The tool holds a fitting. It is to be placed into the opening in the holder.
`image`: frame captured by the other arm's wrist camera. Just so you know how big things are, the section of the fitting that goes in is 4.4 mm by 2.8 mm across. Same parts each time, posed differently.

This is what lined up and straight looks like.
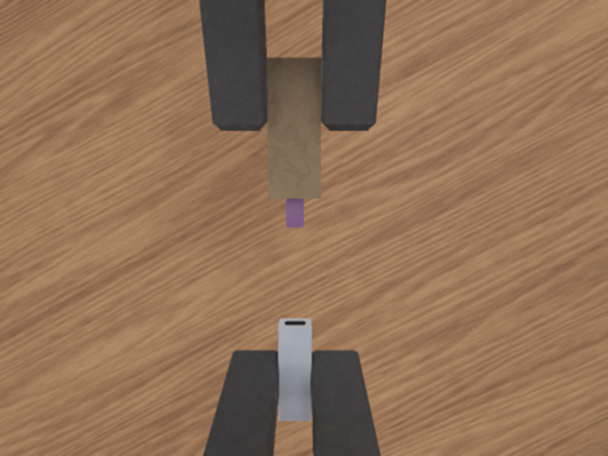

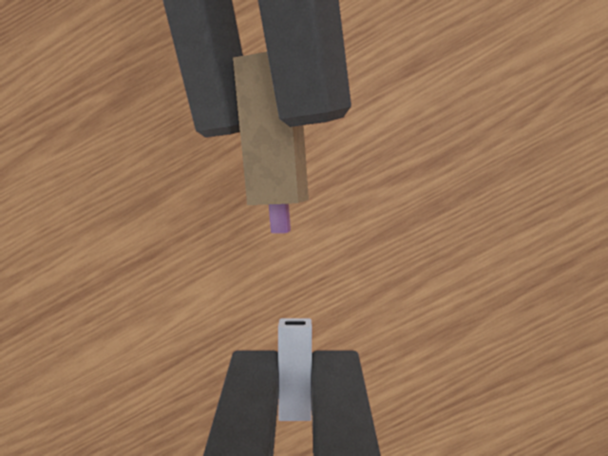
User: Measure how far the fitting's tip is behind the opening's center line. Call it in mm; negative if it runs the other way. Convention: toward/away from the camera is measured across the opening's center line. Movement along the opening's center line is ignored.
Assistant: -3.9
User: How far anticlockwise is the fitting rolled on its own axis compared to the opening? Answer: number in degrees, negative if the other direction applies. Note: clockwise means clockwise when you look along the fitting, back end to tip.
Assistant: -18.9
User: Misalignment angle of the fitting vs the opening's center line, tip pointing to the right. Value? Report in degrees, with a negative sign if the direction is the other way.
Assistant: 4.3
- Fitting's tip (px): (280, 232)
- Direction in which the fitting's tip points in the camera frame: [0.07, 0.99, 0.15]

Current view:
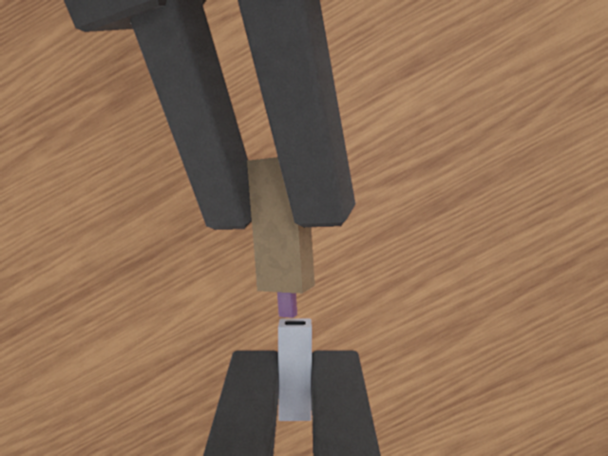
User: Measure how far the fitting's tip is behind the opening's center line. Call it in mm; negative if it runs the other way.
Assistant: 0.2
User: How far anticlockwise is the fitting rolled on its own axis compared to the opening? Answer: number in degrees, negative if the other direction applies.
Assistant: -24.4
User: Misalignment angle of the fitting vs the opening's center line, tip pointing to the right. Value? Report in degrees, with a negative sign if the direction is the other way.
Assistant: 3.7
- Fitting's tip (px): (288, 315)
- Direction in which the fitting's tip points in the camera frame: [0.06, 0.99, 0.08]

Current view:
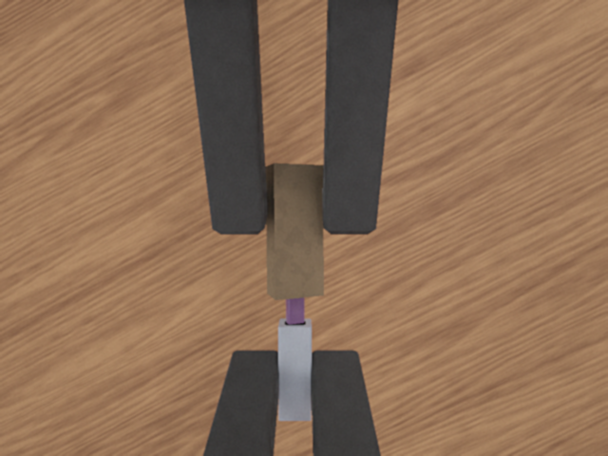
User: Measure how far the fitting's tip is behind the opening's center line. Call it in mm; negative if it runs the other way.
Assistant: 0.0
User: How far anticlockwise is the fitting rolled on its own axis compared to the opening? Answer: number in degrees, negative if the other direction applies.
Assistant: 20.7
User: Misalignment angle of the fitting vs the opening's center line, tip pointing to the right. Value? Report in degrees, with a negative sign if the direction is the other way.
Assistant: 0.3
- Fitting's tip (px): (295, 322)
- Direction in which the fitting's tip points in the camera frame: [0.01, 1.00, 0.05]

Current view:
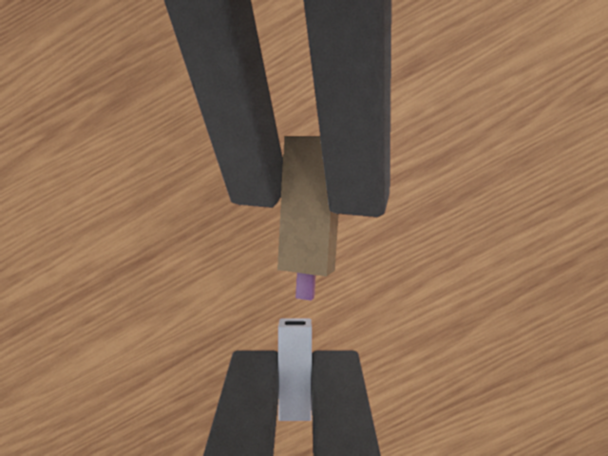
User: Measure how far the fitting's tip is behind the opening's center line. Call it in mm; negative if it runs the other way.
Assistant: -0.7
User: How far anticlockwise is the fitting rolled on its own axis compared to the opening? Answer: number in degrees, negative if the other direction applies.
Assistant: -19.8
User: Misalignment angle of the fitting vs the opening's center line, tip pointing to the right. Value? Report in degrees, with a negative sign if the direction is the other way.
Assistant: -3.3
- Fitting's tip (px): (305, 298)
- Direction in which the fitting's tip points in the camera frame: [-0.06, 0.99, 0.09]

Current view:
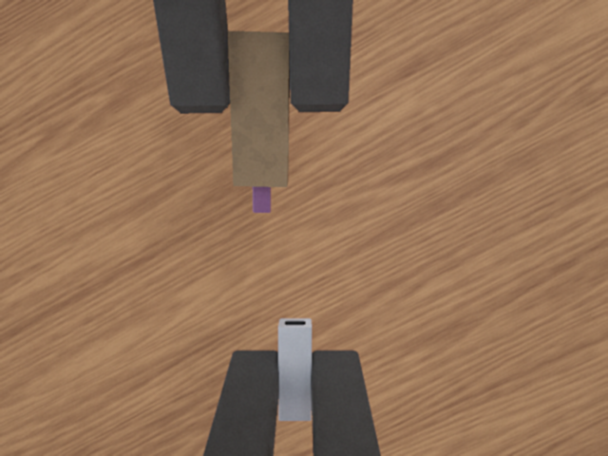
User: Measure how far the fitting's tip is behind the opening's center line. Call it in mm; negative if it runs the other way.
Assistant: 0.6
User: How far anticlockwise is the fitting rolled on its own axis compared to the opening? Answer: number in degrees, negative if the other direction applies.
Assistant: 0.4
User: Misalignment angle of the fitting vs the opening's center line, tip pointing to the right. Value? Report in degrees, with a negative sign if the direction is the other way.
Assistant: -0.5
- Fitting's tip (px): (262, 211)
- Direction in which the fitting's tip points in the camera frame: [-0.03, 0.95, 0.32]

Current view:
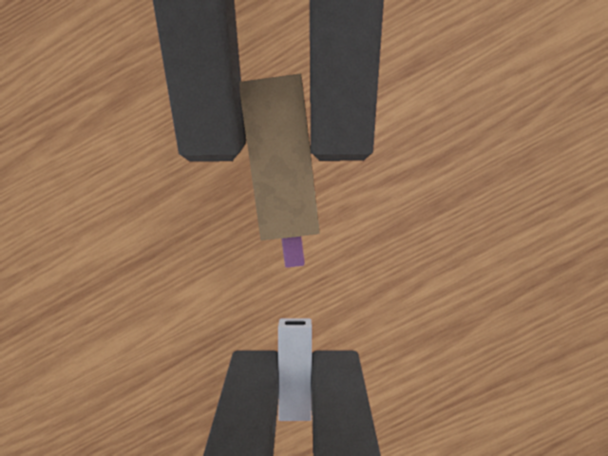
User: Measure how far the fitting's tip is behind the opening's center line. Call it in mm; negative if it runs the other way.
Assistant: -10.1
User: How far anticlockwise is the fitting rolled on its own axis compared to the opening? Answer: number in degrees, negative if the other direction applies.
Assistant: -2.3
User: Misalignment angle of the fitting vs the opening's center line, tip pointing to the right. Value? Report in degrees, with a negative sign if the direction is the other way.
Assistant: 6.9
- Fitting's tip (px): (295, 265)
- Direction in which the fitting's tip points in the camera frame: [0.12, 0.98, 0.15]
